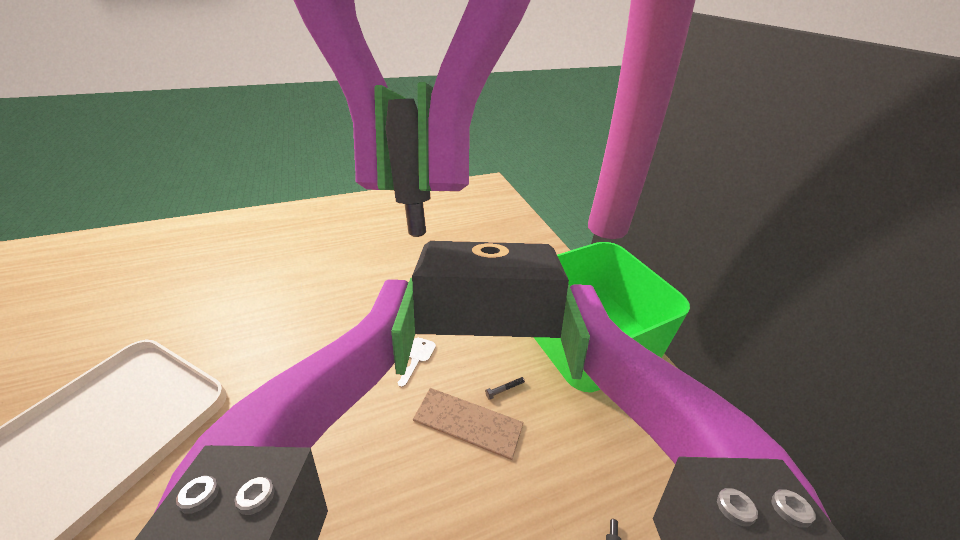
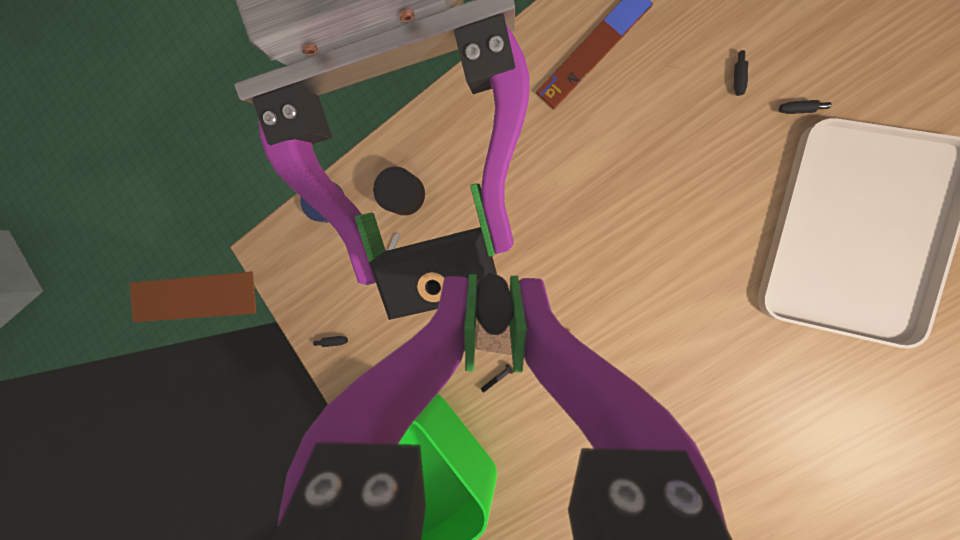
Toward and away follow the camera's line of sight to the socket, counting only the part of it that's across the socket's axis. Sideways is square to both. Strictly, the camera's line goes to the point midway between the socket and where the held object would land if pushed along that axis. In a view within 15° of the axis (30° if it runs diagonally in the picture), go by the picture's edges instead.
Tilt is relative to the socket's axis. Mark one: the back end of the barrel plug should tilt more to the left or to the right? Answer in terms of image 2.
left

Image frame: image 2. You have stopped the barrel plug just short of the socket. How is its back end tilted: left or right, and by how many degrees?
Right, 3.8°

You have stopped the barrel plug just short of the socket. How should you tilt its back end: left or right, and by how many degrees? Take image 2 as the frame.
Left, 3.8°

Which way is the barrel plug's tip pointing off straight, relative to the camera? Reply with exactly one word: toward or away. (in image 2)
away

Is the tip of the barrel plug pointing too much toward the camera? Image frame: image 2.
No

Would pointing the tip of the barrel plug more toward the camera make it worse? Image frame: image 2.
No

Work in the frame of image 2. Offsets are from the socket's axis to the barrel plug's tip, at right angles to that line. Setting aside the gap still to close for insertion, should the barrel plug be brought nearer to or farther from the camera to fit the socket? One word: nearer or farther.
farther

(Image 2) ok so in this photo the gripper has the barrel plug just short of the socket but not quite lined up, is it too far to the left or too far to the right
too far to the right
